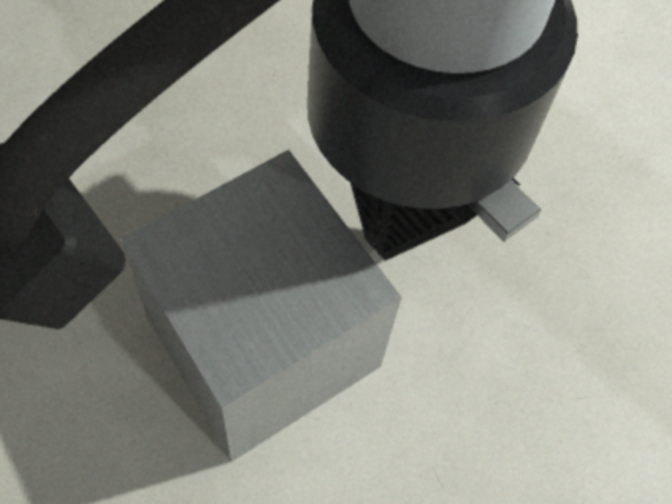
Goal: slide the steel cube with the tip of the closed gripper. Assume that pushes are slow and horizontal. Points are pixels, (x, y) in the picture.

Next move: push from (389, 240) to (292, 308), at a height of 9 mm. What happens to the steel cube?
It slides along with almost no turn.
